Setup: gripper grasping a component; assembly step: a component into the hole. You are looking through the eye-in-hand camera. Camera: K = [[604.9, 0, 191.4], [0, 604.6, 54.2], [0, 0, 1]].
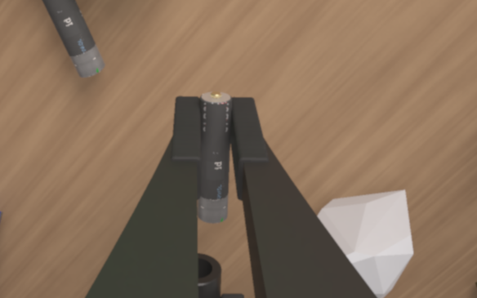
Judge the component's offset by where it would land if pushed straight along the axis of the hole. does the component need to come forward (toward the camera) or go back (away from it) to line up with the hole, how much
forward, 3.1 mm
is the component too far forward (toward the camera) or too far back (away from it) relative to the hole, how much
too far back, 3.1 mm
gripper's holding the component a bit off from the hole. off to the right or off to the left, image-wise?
to the right
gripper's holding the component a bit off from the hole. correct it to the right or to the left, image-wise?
to the left
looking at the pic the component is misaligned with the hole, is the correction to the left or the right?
to the left
